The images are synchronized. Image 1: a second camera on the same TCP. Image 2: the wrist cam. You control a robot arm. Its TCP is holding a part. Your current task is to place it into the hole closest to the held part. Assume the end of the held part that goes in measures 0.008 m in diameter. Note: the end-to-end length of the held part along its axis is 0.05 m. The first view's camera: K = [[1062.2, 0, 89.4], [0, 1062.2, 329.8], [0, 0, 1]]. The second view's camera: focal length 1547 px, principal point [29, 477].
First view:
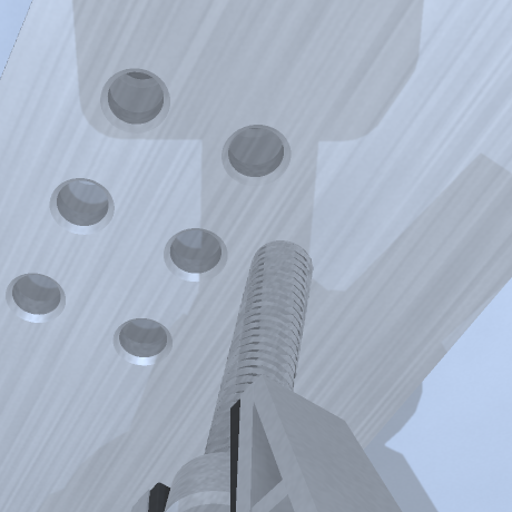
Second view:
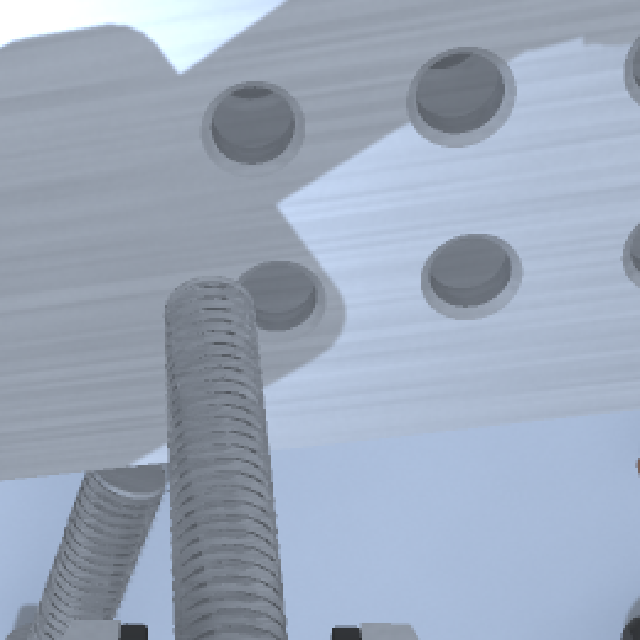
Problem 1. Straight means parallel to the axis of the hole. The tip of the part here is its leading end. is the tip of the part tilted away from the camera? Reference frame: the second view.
no
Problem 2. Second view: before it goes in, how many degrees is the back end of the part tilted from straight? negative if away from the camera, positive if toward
-8°
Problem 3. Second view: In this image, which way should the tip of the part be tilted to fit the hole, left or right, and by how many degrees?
Right, 3 degrees
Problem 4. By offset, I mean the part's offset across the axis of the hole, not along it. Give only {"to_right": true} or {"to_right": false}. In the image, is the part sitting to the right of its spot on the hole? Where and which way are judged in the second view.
{"to_right": false}
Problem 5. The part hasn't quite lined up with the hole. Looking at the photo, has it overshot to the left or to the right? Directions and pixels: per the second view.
It has overshot to the left.
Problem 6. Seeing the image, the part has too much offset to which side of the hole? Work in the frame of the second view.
The left
